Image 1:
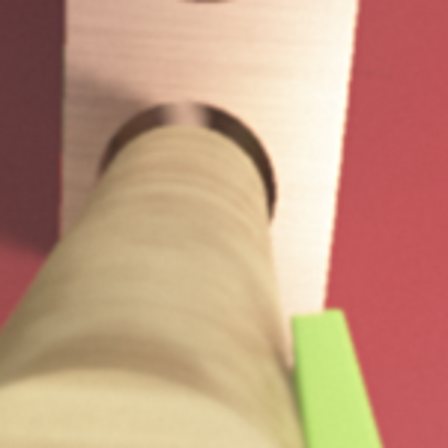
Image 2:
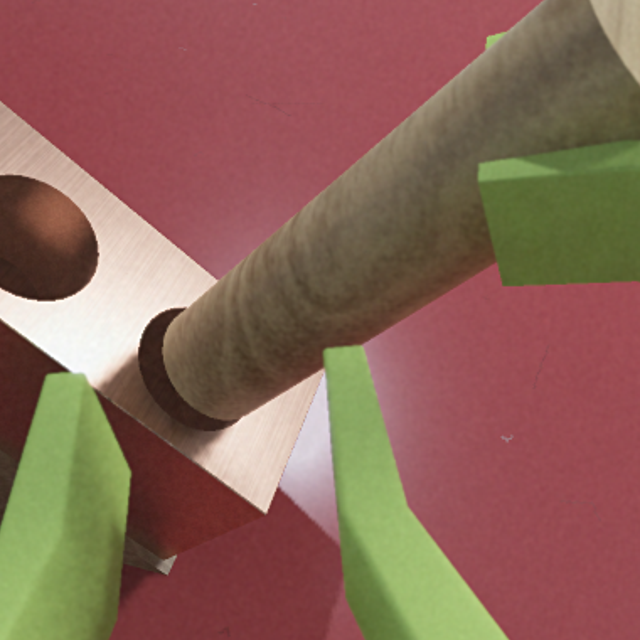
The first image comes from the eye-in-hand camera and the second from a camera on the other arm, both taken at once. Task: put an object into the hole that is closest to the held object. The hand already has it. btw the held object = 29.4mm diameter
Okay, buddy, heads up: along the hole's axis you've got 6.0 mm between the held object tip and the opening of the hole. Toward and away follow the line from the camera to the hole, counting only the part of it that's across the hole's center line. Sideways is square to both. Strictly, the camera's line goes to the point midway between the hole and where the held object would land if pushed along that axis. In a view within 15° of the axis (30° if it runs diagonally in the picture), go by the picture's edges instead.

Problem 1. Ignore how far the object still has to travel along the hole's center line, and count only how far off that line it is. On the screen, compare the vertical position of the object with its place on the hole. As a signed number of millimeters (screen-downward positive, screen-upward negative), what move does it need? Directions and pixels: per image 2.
-1.7 mm
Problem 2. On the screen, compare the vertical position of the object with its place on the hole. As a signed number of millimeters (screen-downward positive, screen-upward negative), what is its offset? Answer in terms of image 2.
+1.7 mm
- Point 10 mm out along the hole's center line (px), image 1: [183, 204]
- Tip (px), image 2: [216, 362]
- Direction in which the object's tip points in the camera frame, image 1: [-0.01, -0.30, 0.95]
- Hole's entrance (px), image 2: [199, 367]
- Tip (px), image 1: [182, 209]
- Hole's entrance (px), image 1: [186, 193]
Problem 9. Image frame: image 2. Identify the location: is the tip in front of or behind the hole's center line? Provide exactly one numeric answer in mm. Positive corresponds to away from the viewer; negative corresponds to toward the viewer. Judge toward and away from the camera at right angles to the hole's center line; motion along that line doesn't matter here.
0.3
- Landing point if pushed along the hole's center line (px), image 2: [203, 372]
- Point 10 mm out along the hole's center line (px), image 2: [220, 351]
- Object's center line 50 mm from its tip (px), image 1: [164, 291]
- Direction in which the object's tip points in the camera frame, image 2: [-0.60, 0.40, 0.69]
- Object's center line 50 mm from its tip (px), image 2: [349, 265]
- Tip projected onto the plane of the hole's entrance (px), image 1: [184, 202]
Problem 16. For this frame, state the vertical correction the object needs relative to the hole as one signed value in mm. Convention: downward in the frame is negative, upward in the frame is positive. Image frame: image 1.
+1.7 mm
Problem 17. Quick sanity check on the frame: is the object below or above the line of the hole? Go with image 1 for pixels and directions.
Below
